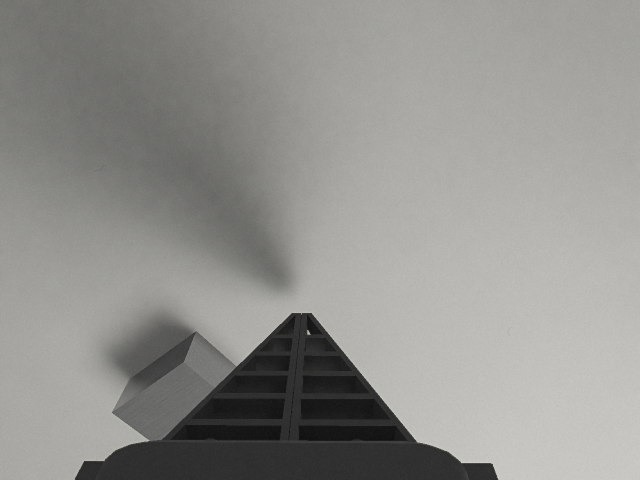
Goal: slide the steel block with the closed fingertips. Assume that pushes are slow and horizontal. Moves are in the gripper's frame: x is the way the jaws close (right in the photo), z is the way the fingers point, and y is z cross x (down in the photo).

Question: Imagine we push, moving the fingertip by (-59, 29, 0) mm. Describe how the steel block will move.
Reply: It slides, and turns counterclockwise by about 35° (seen from above).

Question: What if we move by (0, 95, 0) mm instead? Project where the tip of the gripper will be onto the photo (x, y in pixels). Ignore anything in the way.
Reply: (306, 478)

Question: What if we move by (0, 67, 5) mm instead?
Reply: (305, 429)

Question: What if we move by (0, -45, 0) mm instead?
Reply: (298, 218)
